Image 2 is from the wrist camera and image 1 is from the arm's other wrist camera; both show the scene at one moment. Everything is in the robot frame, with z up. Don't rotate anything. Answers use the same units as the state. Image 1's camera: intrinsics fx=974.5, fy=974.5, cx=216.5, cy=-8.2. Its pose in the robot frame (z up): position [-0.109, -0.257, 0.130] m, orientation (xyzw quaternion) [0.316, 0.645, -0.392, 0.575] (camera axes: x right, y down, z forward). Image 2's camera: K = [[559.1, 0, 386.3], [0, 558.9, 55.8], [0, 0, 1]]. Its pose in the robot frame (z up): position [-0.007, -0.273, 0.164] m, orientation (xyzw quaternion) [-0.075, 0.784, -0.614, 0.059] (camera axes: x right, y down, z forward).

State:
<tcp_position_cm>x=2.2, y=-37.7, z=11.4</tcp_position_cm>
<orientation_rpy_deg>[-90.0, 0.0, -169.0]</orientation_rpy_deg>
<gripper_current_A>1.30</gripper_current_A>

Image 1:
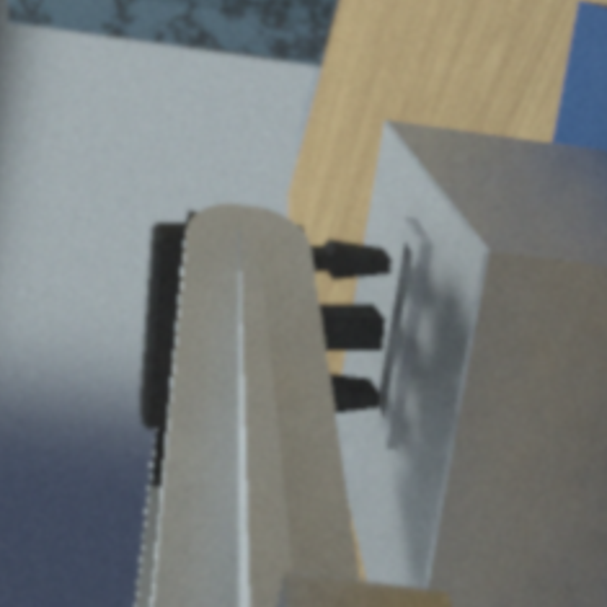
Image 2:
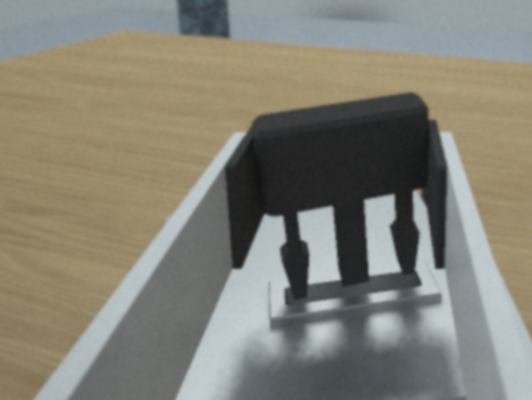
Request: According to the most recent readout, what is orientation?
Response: [-90.0, 0.0, -169.0]
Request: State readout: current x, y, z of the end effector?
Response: x=2.2, y=-37.7, z=11.4
